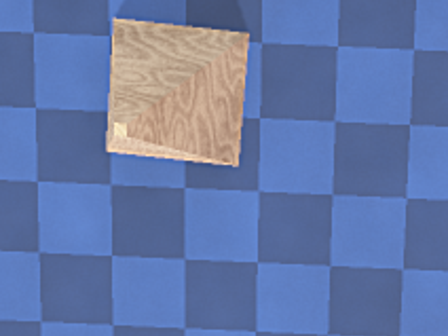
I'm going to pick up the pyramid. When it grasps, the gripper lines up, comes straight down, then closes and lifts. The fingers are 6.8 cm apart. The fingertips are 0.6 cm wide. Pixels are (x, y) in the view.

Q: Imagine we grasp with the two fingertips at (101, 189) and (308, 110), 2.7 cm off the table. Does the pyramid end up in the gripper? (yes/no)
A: no
